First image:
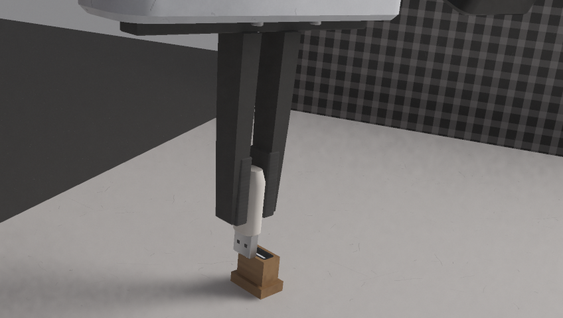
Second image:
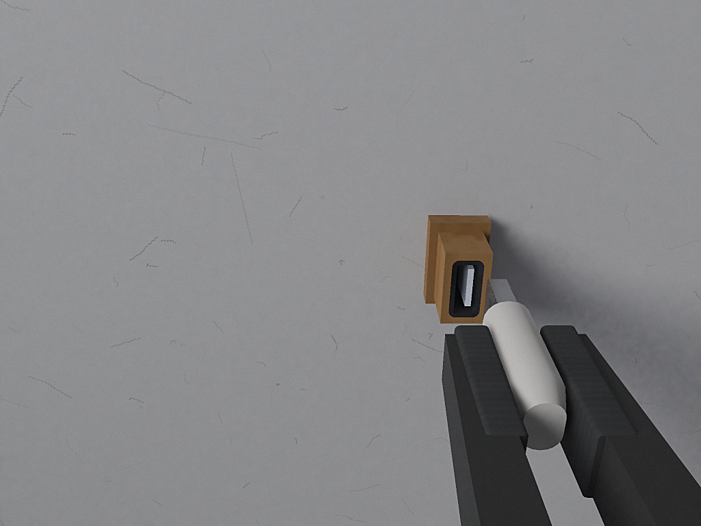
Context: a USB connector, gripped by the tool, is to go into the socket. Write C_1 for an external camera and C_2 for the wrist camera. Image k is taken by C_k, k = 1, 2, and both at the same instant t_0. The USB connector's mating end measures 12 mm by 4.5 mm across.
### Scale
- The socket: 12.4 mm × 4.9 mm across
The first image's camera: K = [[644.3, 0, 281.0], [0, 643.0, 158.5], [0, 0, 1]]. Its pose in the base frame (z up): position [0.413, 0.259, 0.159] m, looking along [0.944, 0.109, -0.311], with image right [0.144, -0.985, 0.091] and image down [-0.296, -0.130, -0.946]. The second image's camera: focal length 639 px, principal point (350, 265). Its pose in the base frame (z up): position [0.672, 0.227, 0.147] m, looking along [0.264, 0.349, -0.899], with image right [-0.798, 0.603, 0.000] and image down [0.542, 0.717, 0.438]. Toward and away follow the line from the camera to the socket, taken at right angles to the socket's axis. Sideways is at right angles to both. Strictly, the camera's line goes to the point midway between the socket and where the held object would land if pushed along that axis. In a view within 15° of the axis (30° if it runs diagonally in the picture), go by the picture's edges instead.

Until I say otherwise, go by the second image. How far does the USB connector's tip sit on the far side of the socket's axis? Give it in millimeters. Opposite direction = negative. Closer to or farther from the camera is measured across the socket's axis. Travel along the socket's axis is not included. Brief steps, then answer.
The second image: tip at (494, 301), socket at (466, 289)
The first image: tip at (244, 253), socket at (259, 252)
Let g be the gap along the axis, d the offset away from the second image's camera, and s the offset to the right in the second image
s ≈ 5.0 mm
In the second image it looks 4.7 mm out along the axis: 0.5 g + 0.87 d - 0.03 s = 4.7
In the first image it looks -1.0 mm out along the axis: 0.89 g + 0.17 d - 0.41 s = -1.0
Solving: g = 0.1 mm, d = 5.5 mm
Answer: 5.5
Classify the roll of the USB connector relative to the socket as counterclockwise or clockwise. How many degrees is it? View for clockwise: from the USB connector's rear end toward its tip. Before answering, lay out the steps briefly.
Across its tip, its midline runs from (484, 301) to (504, 301)
Matched to the socket, that would run from (484, 301) to (504, 301)
So it's rolled about 0°
Answer: 0°
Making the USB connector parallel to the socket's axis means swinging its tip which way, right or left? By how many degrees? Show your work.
Tip at (494, 301)
30 mm back along its center line: (525, 379)
If it were straight, that would be at (526, 379)
The difference has a component of 1.6 px left
At about 5.43 px/mm, that's 1.6 / 5.43 = 0.3 mm
Its rear end leans asin(0.3 / 30) = 1° that way, so its tip points right
Answer: Left, 1°
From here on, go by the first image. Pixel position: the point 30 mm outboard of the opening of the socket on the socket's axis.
(264, 194)
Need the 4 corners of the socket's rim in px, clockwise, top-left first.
(246, 248), (254, 246), (271, 256), (264, 258)
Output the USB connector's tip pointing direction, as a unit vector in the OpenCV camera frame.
[-0.10, 0.95, 0.30]
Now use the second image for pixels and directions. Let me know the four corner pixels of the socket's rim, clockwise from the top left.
(457, 265), (479, 265), (474, 313), (453, 313)
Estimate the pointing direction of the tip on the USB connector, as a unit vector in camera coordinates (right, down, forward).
[0.01, -0.44, 0.90]
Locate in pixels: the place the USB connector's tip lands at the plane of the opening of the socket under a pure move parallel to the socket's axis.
(494, 301)
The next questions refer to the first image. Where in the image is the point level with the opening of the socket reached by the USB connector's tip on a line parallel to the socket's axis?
(244, 253)
